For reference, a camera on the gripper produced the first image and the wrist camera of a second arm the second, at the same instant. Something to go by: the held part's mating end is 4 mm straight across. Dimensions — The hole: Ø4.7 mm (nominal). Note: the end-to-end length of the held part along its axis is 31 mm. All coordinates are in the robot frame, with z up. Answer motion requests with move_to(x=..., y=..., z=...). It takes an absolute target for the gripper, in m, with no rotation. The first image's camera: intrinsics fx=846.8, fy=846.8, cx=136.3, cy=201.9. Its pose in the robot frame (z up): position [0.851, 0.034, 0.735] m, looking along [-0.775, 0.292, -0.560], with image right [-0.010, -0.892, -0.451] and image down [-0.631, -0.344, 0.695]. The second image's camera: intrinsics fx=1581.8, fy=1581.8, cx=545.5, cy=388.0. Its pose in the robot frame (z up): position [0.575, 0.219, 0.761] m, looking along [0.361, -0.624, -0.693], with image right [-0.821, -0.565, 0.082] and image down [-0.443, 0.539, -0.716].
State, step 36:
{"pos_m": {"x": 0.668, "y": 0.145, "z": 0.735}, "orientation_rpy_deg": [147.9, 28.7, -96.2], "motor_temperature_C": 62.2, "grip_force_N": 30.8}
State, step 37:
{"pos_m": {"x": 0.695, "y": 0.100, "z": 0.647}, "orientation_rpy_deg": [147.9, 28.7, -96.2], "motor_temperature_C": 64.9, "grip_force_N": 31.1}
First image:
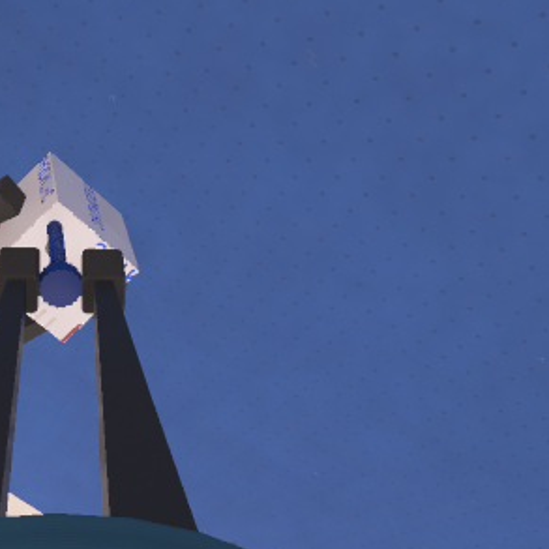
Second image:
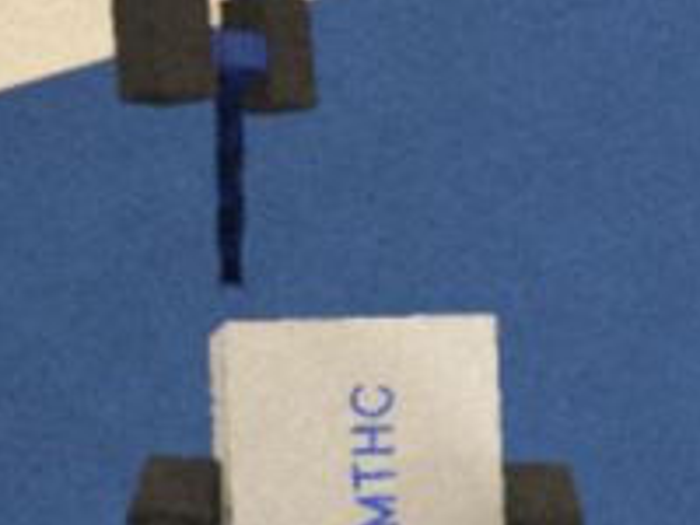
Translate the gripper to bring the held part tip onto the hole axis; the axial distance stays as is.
move_to(x=0.688, y=0.098, z=0.651)
